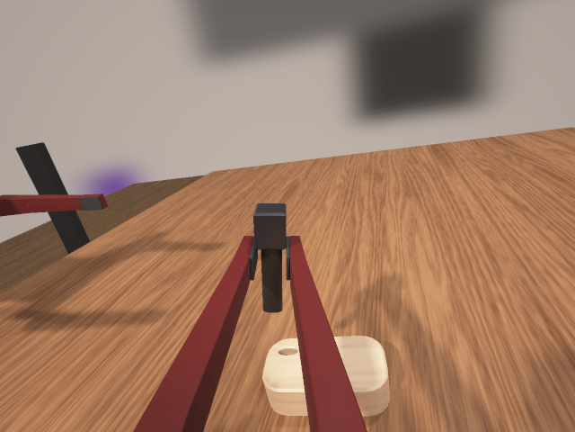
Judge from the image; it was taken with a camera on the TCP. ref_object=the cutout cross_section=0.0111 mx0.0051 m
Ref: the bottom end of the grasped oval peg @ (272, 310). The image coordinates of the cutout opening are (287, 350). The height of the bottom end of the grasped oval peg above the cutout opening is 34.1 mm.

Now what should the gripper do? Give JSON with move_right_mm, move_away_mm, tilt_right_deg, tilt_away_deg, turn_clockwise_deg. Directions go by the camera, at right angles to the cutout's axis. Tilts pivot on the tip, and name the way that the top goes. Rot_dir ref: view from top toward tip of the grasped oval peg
{"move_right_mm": 2.8, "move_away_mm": 6.9, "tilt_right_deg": -10, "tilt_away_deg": 3, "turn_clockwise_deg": 8}
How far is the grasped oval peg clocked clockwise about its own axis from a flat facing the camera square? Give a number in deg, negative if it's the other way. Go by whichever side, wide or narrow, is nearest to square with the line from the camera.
+3
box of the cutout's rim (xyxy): [278, 347, 297, 354]
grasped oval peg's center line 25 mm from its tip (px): (271, 267)
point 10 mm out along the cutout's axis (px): (284, 337)
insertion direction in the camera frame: [0.18, 0.91, 0.36]
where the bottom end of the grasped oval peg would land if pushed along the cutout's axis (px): (285, 361)
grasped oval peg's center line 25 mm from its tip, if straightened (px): (262, 268)
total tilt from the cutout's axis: 10°
